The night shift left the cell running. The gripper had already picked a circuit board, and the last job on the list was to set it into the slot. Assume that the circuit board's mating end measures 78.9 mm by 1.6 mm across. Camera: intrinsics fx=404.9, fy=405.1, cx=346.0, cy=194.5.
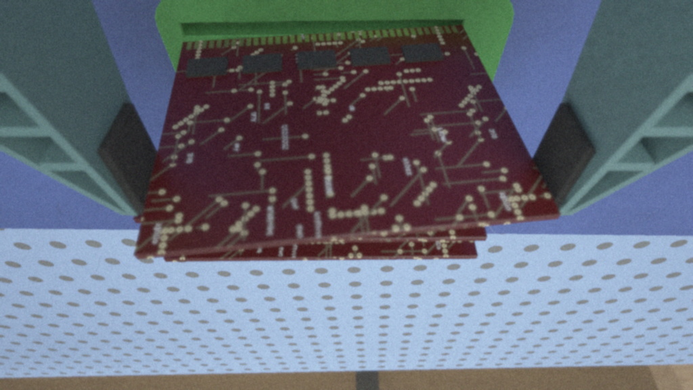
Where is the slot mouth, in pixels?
[322, 28]
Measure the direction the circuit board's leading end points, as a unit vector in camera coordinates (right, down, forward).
[-0.11, -0.79, 0.60]
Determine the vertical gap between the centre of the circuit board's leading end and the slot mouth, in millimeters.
4 mm
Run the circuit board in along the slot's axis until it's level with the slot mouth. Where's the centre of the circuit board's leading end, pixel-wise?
[326, 27]
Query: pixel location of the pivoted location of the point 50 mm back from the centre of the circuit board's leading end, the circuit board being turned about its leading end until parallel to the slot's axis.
[319, 168]
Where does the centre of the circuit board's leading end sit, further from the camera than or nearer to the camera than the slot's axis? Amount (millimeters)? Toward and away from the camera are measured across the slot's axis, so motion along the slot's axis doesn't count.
Nearer, 1 mm
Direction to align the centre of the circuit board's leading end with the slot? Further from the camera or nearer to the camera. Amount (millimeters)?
Further, 1 mm
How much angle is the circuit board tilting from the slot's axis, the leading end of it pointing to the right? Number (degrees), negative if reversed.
-6
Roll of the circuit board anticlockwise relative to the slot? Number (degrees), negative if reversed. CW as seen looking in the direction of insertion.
-1
